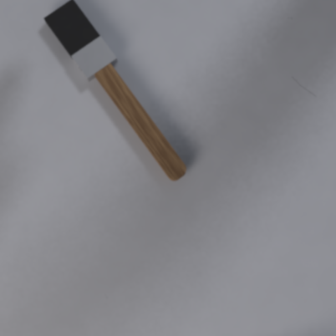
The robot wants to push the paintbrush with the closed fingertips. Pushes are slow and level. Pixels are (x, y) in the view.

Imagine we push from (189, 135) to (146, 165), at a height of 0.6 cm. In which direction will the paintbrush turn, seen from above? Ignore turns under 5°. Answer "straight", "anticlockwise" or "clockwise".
clockwise

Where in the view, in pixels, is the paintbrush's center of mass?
(110, 80)

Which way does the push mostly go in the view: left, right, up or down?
left
